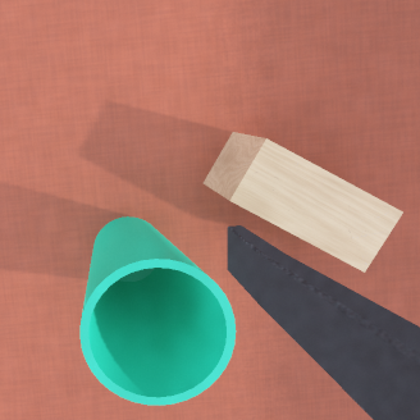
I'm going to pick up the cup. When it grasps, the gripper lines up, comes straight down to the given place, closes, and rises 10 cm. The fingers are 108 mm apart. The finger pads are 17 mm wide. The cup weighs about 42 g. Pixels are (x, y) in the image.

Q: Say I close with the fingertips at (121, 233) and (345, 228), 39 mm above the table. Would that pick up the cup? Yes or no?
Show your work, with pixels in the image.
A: Way in: a finger hits the cup at (134, 263).
Answer: No
